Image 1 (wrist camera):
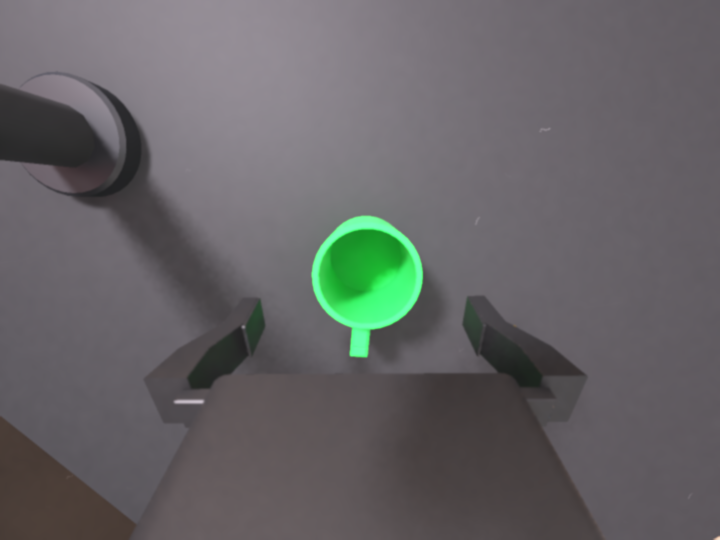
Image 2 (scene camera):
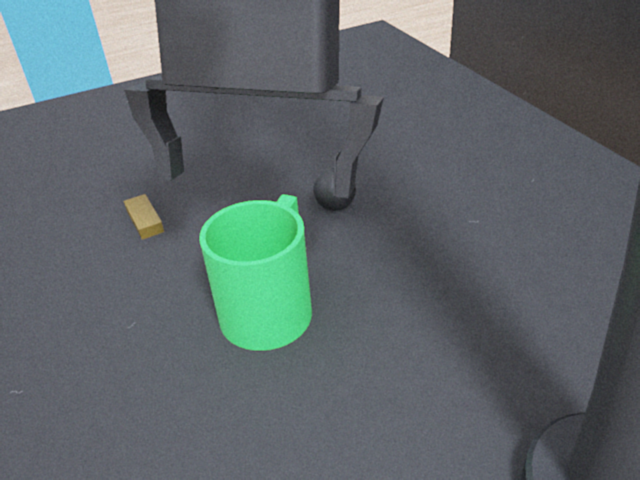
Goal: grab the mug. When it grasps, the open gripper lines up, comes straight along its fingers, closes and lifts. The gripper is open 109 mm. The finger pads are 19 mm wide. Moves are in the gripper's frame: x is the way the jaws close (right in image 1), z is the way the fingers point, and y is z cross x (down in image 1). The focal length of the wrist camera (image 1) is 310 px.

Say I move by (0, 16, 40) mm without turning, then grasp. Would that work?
Yes.

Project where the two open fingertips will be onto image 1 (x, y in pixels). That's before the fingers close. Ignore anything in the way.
(282, 296) and (443, 295)

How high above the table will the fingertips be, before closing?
68 mm

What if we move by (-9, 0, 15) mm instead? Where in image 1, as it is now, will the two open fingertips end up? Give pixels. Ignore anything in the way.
(255, 297) and (441, 295)

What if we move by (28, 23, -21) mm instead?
(312, 371) and (523, 370)

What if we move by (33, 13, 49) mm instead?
(333, 286) and (489, 284)

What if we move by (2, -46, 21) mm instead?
(265, 218) and (469, 216)
